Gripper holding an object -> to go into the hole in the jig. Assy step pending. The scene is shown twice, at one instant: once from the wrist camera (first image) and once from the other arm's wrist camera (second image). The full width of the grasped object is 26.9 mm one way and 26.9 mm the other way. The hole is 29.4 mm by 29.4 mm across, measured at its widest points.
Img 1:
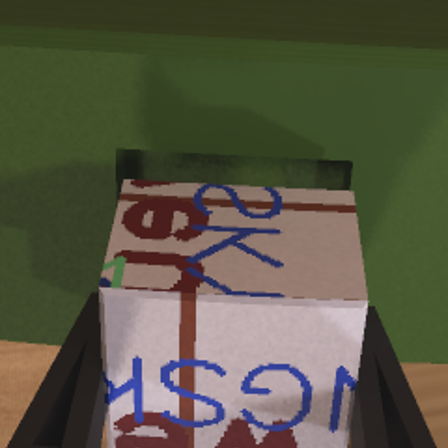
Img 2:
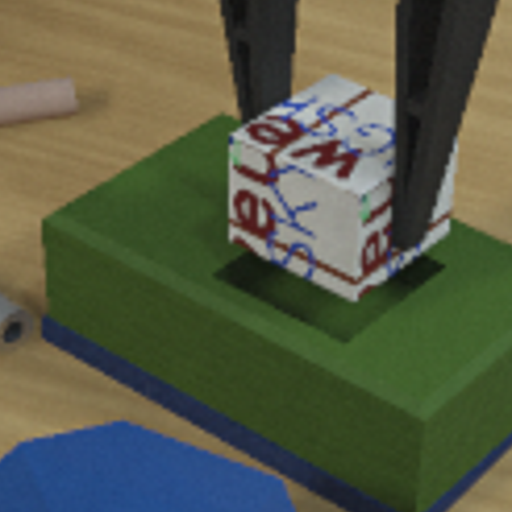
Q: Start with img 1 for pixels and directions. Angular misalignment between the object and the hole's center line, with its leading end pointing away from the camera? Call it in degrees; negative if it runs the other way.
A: 0
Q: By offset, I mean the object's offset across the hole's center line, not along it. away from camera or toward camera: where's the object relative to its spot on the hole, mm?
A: toward camera, 1 mm
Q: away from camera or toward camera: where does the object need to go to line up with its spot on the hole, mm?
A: away from camera, 1 mm
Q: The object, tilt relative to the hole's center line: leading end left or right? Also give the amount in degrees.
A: 0°
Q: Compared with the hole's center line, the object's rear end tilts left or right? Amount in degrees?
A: 0°
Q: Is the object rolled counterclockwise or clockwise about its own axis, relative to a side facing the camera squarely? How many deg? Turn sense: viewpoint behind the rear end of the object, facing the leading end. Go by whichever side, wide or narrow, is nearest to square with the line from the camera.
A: 0°
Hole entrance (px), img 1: [229, 252]
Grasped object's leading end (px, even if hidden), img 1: [234, 274]
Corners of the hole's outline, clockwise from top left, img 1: [115, 148], [353, 161], [332, 341], [120, 330]
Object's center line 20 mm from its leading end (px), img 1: [229, 384]
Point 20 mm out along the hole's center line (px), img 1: [224, 353]
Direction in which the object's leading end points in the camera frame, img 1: [-0.02, -0.38, 0.92]
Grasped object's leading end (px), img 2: [339, 238]
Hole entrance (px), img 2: [330, 270]
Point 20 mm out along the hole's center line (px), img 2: [334, 174]
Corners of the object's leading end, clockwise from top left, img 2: [233, 241], [327, 179], [444, 234], [353, 301]
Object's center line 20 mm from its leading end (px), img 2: [345, 139]
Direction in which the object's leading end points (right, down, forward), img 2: [-0.05, 0.77, 0.64]
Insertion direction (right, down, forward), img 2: [-0.05, 0.77, 0.64]
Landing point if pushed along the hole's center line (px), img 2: [338, 268]
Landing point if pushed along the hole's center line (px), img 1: [235, 244]
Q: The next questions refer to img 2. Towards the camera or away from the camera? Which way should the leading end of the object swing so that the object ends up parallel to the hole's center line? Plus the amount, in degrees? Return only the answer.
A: 0°
